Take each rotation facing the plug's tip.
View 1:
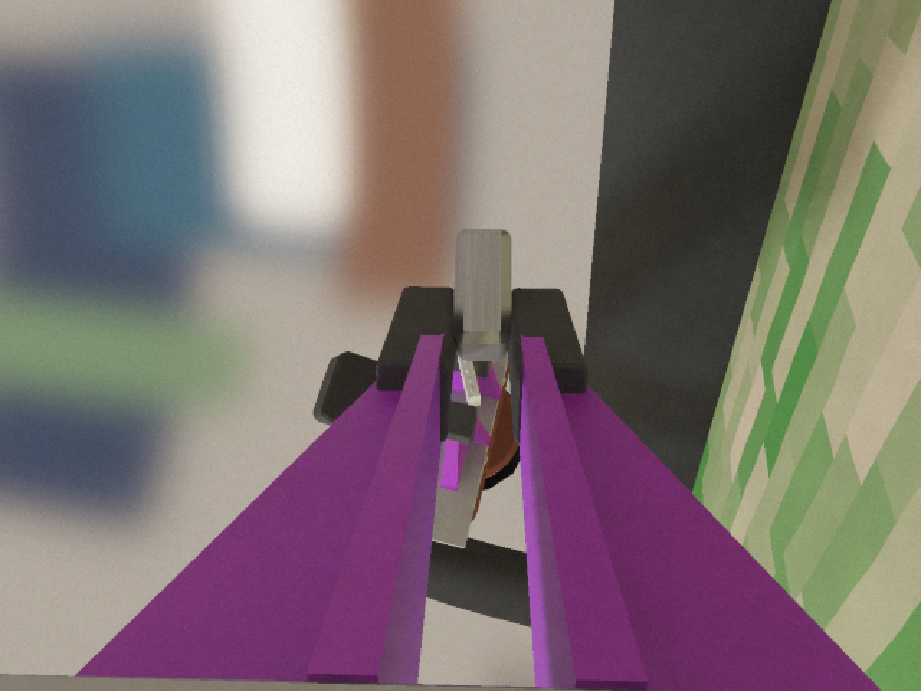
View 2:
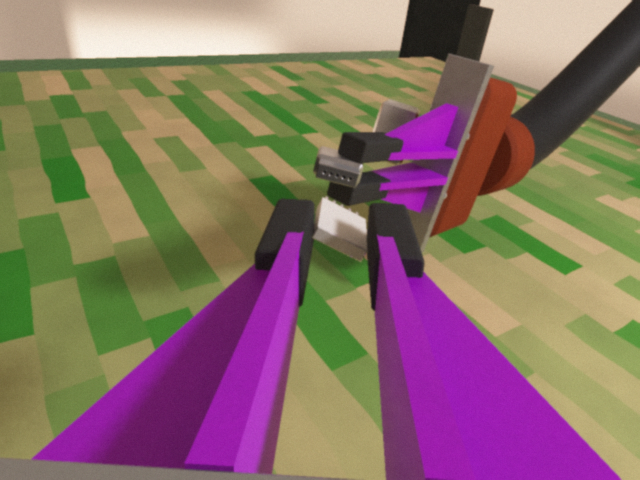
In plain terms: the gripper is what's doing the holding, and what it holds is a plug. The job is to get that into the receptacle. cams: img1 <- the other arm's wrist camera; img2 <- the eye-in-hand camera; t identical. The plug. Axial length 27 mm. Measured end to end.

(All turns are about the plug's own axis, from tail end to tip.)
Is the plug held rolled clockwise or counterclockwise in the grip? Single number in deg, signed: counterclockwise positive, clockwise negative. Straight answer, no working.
26
